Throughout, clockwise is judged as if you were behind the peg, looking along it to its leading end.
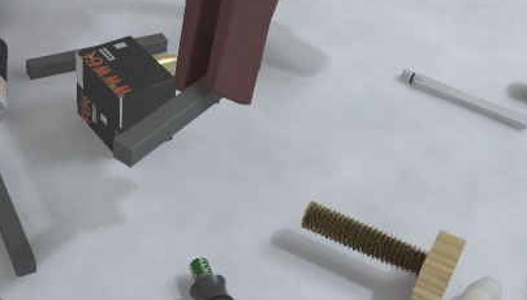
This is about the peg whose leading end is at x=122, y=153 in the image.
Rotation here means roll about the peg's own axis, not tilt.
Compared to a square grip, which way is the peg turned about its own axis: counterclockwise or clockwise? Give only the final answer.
counterclockwise

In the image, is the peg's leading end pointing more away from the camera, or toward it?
toward
